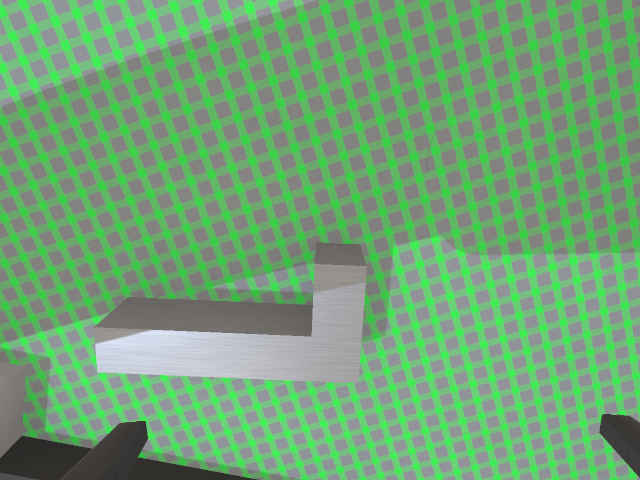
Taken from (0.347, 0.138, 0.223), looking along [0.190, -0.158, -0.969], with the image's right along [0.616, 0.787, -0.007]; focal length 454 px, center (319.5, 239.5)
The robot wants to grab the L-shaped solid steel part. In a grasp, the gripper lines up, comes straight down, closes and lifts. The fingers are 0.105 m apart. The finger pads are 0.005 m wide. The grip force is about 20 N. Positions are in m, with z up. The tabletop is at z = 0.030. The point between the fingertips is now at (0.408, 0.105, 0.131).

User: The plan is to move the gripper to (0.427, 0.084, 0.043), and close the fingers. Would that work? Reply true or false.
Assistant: false
